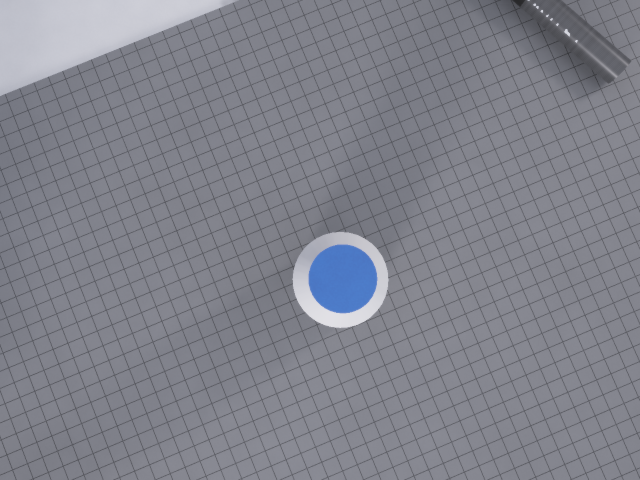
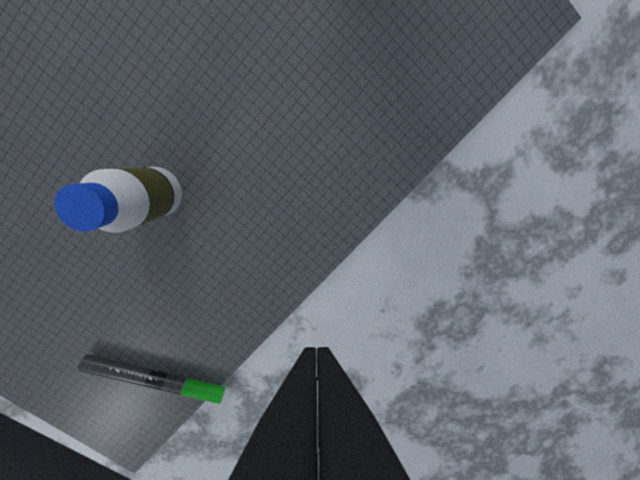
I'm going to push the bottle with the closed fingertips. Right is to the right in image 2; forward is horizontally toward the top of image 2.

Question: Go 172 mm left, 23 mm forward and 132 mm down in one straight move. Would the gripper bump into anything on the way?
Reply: No
